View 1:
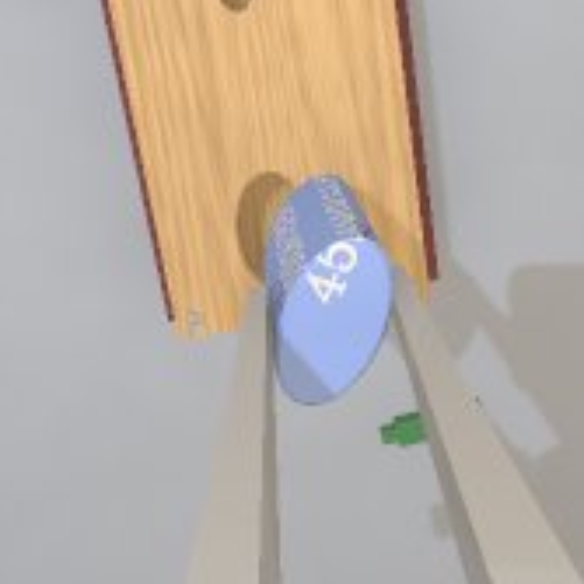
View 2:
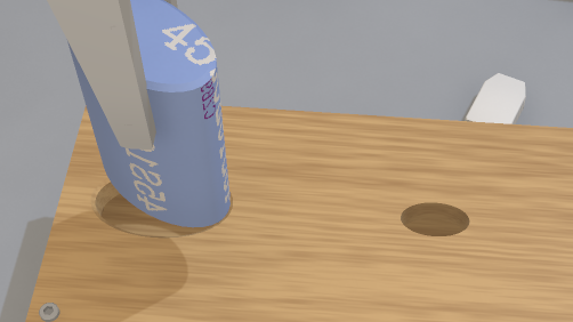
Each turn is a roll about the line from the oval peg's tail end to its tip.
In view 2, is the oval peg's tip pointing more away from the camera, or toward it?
away
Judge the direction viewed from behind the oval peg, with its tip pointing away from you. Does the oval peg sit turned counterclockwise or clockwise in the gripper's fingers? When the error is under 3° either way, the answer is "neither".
clockwise
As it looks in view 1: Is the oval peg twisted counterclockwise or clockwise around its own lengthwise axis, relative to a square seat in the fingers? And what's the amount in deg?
30.0° clockwise
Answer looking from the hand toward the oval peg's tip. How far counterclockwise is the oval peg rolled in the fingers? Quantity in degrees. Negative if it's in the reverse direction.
-30.0
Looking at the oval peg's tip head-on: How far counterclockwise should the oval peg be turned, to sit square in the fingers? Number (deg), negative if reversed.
-30.0
